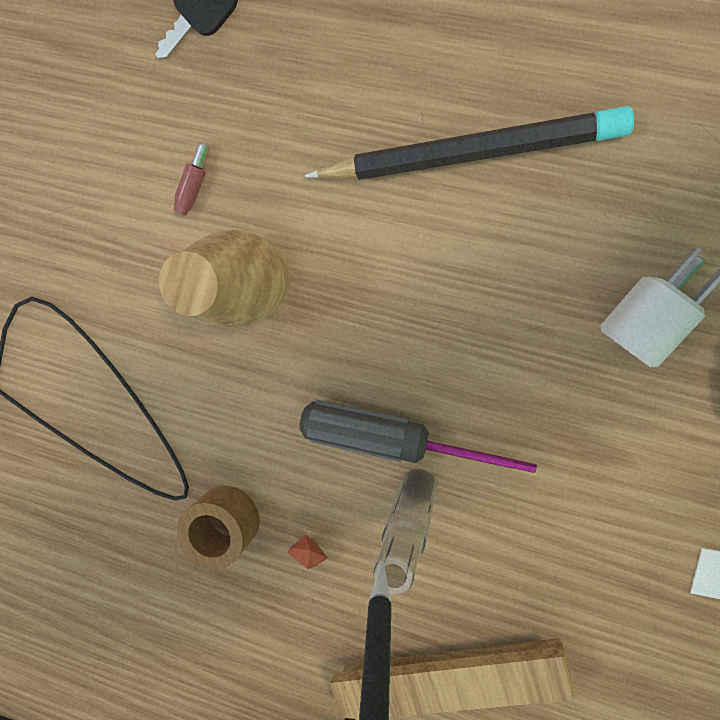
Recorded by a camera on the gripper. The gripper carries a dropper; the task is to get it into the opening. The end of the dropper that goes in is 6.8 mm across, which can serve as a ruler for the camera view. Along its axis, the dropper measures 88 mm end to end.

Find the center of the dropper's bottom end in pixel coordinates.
(382, 562)

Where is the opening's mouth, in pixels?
(393, 576)

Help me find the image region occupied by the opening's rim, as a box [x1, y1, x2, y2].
[380, 564, 406, 587]

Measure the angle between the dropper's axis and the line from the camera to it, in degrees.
34

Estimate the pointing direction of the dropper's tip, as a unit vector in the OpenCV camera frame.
[0.06, -0.25, 0.97]

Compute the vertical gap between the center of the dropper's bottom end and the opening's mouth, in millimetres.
1.1

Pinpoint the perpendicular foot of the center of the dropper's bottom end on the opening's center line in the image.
(392, 577)

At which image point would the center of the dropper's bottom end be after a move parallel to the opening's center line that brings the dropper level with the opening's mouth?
(382, 561)

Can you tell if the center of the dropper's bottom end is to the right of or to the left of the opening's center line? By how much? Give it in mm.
5.0 mm left

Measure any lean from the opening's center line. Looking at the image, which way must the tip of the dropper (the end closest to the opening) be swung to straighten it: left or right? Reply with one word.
right

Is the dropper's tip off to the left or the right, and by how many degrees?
The left, 9°

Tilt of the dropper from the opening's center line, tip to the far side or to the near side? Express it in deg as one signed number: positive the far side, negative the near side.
-1

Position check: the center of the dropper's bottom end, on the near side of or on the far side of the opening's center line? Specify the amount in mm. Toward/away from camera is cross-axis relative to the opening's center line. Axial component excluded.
4.1 mm to the near side

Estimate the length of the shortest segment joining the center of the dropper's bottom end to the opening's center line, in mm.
6.5
